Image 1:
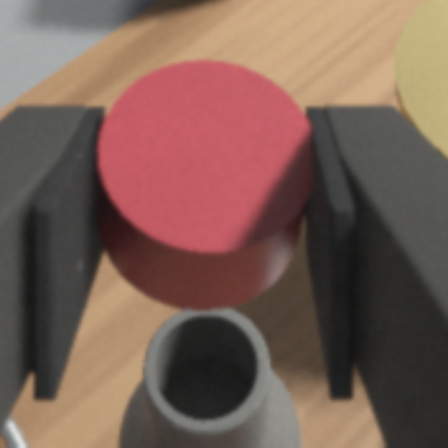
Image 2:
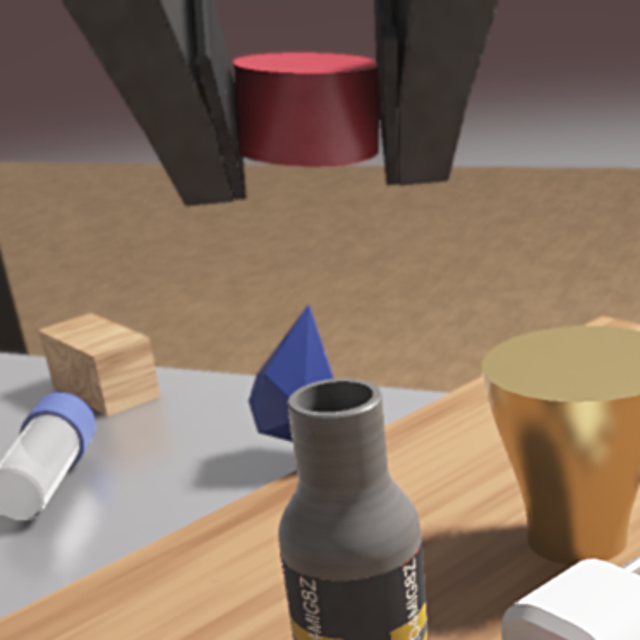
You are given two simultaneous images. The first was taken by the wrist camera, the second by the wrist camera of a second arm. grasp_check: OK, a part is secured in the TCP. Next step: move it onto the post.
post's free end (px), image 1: (206, 365)
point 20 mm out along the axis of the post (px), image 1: (203, 304)

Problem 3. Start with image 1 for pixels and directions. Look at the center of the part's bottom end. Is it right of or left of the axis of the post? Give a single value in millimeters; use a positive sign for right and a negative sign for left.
0
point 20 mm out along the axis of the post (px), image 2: (323, 293)
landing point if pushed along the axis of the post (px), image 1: (206, 365)
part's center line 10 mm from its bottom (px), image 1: (206, 167)
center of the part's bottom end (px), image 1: (199, 212)
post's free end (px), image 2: (334, 396)

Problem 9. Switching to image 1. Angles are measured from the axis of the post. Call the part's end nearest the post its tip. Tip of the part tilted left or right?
Left
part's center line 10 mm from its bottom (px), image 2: (307, 87)
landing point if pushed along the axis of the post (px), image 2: (334, 396)
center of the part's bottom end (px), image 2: (308, 152)
